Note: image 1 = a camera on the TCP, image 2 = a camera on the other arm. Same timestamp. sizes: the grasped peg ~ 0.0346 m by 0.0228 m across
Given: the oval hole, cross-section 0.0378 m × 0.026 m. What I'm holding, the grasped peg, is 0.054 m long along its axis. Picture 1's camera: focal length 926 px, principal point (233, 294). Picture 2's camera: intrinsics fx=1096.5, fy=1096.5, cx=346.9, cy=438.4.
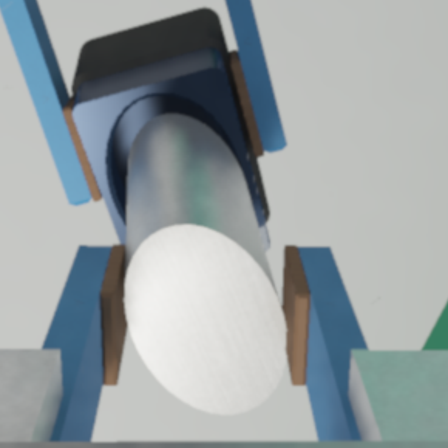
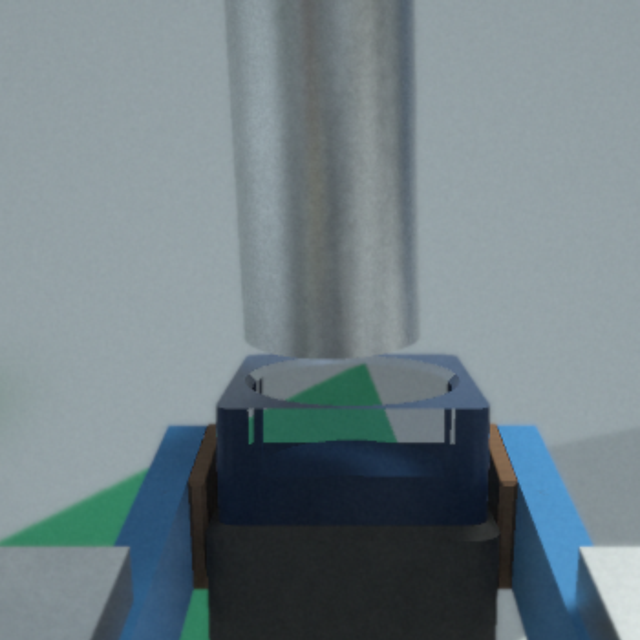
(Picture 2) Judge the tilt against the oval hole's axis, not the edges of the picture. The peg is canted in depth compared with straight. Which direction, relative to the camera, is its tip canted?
Away from the camera

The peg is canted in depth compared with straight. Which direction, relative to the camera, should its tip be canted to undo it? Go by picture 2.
Toward the camera

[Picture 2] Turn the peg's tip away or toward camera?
toward

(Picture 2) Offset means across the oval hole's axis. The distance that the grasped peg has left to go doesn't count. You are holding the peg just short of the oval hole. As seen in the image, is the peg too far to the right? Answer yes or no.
No

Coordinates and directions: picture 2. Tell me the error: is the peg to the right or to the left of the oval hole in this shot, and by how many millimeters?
To the left, 2.6 millimeters

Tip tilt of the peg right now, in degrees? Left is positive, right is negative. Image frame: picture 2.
-2°

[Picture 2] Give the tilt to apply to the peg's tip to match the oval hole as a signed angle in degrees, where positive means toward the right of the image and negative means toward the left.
-2°

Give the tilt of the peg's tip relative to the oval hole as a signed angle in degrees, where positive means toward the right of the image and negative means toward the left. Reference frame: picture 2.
+2°
